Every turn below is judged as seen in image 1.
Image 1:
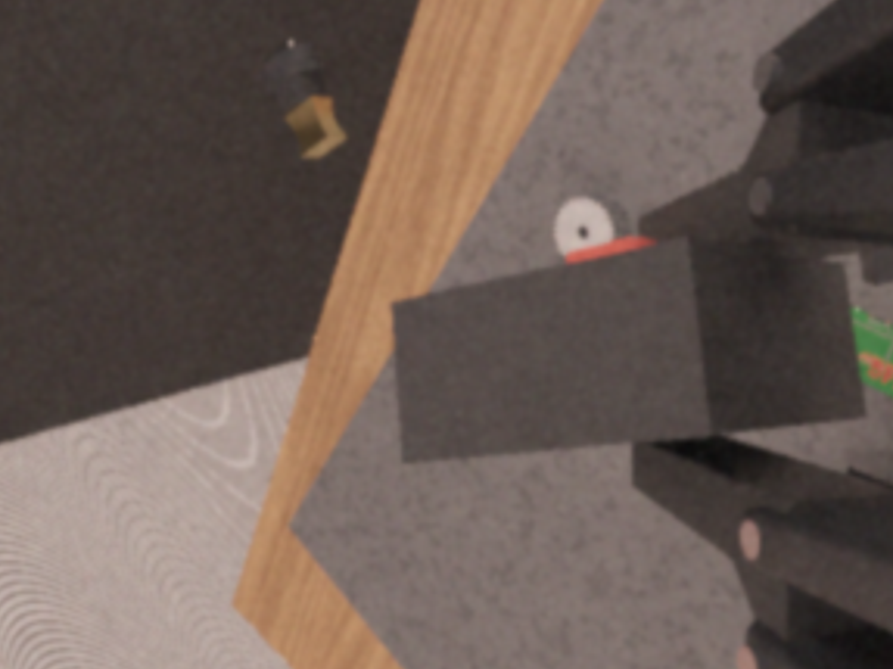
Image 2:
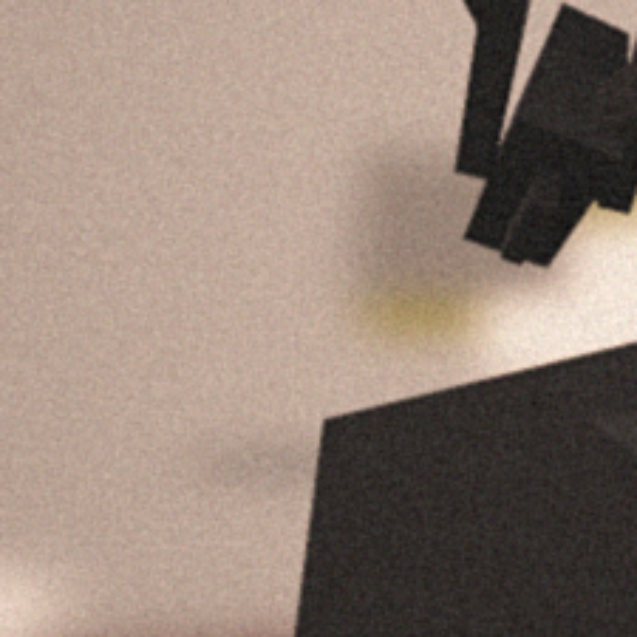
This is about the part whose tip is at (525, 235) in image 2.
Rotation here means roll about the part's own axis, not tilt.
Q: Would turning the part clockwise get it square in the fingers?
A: yes

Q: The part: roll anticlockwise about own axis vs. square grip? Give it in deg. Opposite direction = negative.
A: 10
